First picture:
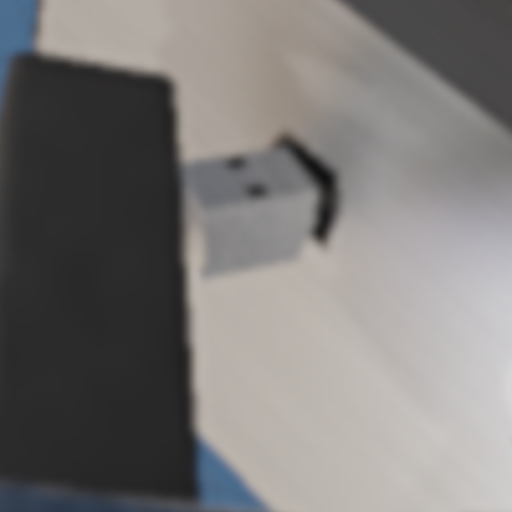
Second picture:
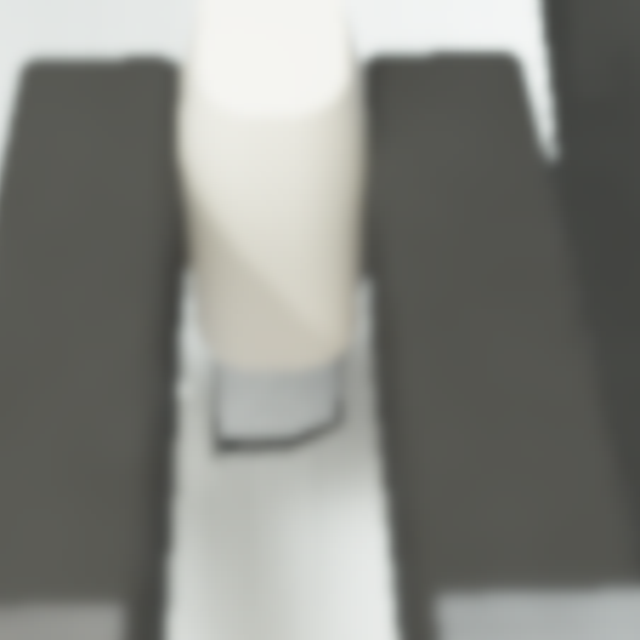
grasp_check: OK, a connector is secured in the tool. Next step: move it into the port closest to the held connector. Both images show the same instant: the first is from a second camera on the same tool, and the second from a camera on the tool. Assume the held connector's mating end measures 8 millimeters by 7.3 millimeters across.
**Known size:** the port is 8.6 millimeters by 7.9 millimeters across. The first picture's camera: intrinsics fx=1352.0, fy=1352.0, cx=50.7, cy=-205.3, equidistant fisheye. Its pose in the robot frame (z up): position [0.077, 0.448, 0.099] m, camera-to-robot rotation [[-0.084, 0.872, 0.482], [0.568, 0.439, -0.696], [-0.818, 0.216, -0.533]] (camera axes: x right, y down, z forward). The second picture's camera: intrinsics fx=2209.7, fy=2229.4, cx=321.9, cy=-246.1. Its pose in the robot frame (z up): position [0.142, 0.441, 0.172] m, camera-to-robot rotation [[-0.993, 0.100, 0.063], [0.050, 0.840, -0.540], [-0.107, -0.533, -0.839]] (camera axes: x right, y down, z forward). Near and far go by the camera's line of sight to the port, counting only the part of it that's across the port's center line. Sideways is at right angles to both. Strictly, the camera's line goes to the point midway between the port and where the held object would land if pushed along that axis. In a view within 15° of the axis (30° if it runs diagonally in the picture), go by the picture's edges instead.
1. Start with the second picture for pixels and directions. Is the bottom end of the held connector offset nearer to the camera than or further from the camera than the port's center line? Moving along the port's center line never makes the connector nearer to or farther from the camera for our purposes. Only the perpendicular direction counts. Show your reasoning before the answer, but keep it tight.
The second picture: tip at (277, 382), port at (275, 380)
The first picture: tip at (290, 198), port at (301, 186)
Let g be the gap along the axis, d the offset away from the second picture's camera, and s the offset to the right in the second picture
s ≈ 0.1 mm
In the second picture it looks -0.1 mm out along the axis: 0.31 g + 0.95 d = -0.1
In the first picture it looks 1.3 mm out along the axis: 0.81 g + 0.46 d - 0.36 s = 1.3
Solving: g = 2.1 mm, d = -0.8 mm
Final answer: nearer
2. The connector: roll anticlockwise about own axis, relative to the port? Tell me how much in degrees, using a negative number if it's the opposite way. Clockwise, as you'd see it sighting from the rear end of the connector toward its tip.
-1
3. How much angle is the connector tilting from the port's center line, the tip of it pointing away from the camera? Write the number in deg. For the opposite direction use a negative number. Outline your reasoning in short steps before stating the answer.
Tip at (277, 382)
30 mm back along its center line: (272, 92)
If it were straight, that would be at (207, 213)
The difference has a component of 92.1 px further from the camera
At about 17.18 px/mm, that's 92.1 / 17.18 = 5.4 mm
Its rear end leans asin(5.4 / 30) = 10° that way, so its tip points nearer to the camera
Final answer: -10
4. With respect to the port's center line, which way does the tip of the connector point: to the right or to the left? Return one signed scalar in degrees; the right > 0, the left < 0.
-11
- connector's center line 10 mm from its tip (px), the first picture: (189, 215)
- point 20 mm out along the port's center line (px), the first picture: (118, 280)
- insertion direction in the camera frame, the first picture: [0.82, -0.22, 0.53]
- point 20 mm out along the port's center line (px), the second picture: (232, 276)
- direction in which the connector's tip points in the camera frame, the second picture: [-0.01, 0.72, 0.69]
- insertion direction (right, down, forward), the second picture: [0.11, 0.53, 0.84]
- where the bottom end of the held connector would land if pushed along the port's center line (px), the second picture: (281, 391)
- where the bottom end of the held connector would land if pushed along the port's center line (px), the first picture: (308, 189)
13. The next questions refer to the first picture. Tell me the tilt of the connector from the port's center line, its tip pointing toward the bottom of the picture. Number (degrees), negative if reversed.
15
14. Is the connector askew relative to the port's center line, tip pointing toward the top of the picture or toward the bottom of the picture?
down
